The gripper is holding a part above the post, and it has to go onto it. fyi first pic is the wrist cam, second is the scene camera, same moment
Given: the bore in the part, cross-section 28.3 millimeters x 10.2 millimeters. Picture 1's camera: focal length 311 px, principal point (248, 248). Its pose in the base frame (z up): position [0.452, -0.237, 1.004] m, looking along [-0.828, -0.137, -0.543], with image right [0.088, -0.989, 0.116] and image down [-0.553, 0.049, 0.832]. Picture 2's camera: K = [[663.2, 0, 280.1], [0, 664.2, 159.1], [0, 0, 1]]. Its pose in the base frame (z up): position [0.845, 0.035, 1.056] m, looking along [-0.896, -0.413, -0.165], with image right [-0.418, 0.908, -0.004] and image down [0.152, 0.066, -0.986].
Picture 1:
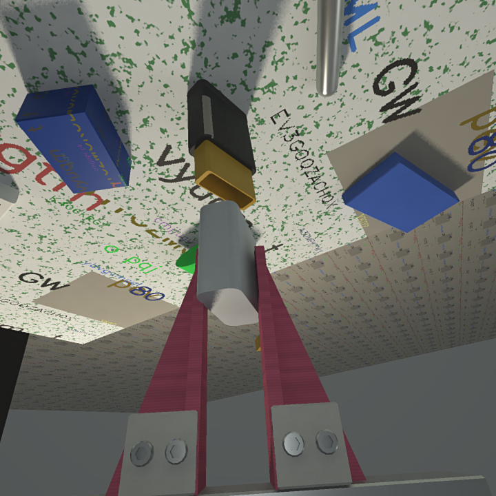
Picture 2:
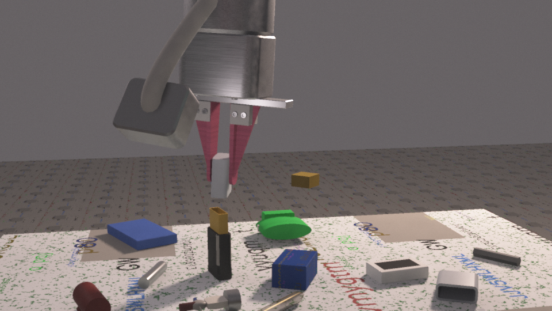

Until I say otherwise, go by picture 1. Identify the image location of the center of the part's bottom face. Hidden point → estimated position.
(230, 227)

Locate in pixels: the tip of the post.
(227, 192)

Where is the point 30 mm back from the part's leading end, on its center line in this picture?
(232, 300)

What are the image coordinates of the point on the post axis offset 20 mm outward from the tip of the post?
(231, 232)

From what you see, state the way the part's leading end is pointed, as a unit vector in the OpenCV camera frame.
[-0.05, -0.84, 0.54]

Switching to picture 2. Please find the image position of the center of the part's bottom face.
(221, 194)

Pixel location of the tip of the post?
(218, 210)

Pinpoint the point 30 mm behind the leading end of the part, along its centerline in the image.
(222, 160)

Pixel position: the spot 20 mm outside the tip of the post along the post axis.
(218, 187)

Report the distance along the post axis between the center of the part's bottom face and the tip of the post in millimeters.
13.5 mm

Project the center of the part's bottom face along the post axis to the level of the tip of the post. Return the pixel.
(221, 209)

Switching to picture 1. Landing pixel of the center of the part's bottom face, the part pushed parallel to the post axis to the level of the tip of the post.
(227, 201)

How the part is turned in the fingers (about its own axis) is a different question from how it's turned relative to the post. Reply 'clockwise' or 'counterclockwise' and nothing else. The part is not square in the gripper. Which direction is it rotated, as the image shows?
counterclockwise

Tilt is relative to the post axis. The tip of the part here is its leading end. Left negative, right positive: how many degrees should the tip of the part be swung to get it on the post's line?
-4°

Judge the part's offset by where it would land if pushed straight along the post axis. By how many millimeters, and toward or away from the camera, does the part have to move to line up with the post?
5.5 mm toward the camera.

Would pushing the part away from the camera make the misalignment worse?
Yes

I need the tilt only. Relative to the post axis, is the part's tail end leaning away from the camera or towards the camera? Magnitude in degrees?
Away, 1 deg

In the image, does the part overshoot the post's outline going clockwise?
Yes.

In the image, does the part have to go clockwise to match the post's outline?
No.

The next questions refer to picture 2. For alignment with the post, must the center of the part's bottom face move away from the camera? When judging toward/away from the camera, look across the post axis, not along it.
No
